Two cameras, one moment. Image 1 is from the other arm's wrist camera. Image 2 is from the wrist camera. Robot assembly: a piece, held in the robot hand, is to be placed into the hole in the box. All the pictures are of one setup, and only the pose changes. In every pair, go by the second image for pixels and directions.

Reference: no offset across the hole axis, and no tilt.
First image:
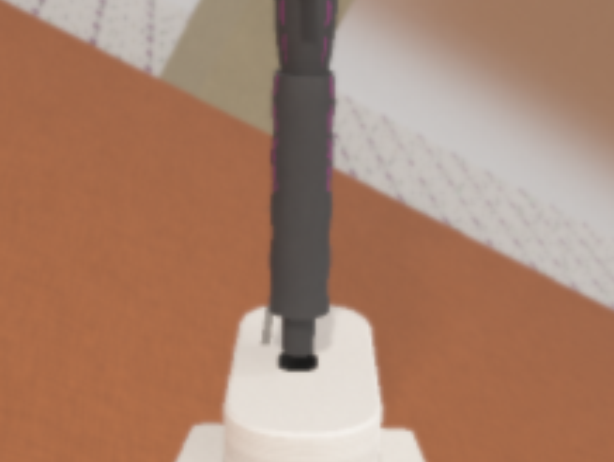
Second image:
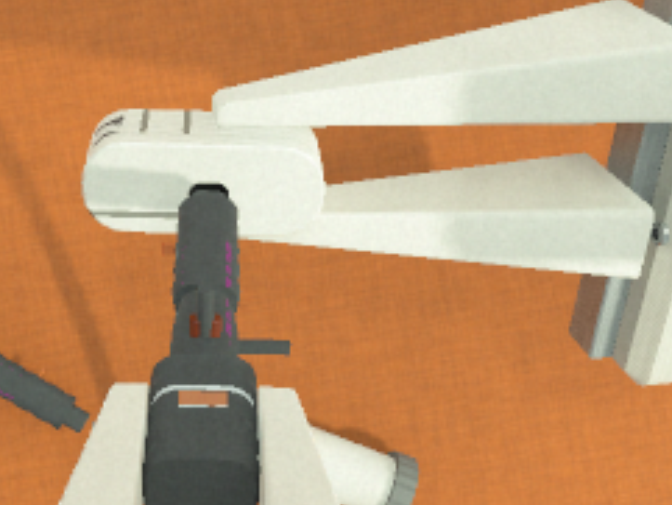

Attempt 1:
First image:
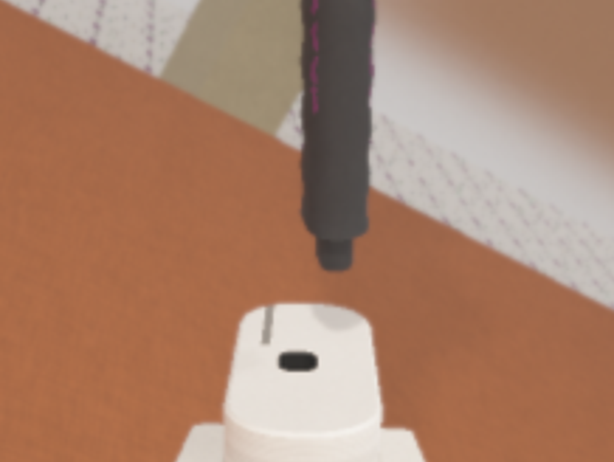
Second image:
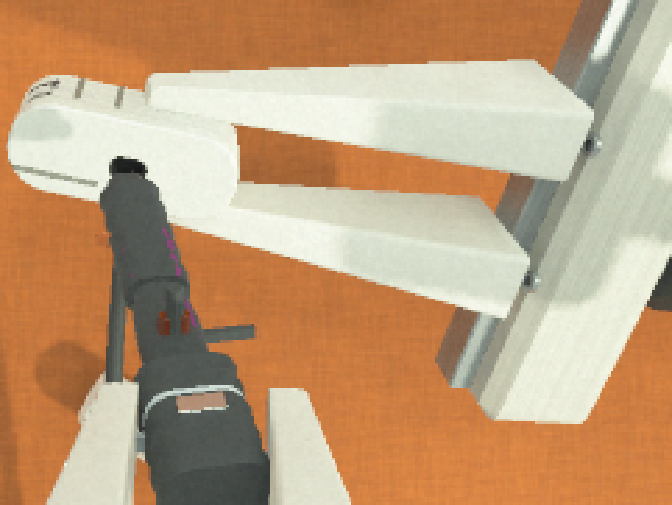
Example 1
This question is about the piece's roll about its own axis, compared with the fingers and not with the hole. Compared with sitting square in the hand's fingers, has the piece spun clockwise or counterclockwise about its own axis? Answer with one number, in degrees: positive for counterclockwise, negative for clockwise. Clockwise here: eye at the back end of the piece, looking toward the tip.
-0.4
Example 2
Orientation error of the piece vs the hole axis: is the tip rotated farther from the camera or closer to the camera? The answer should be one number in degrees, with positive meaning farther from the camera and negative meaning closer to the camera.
-1.5

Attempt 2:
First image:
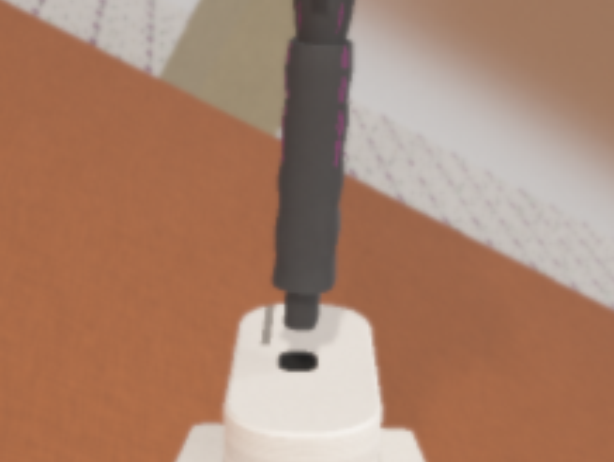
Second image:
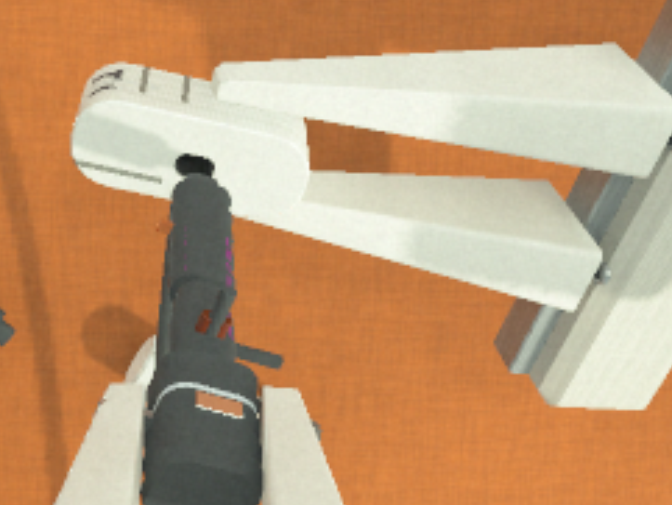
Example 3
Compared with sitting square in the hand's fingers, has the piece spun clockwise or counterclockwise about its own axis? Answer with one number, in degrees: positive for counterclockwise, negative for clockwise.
-18.6
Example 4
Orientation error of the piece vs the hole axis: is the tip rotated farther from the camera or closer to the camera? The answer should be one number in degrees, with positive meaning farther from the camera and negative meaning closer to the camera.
2.2
